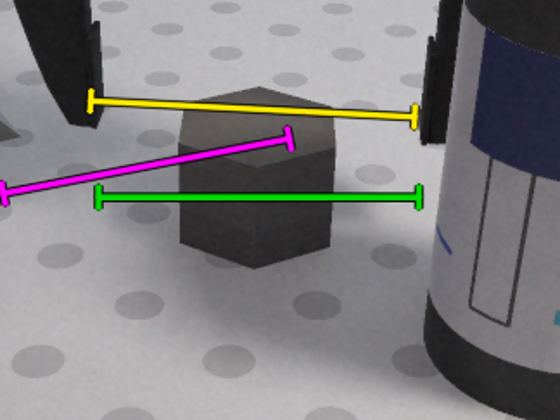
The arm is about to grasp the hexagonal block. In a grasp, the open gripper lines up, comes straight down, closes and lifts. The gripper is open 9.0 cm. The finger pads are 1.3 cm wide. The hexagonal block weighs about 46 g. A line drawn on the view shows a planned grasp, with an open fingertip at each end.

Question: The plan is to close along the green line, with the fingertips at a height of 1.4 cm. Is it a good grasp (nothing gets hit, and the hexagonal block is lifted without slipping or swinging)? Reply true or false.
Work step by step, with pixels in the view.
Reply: Open fingertips: (98, 197) and (418, 197)
Way in: clear.
The fingers overlap it by 1.8 cm from their tips.
Width at the pads: 4.2 cm
Once gripped, the pads press on it head-on.
Weight: about 46 g
Center of mass: (256, 174), 1.0 cm horizontally from the middle of where it's gripped
The pads can hold that.
Answer: true
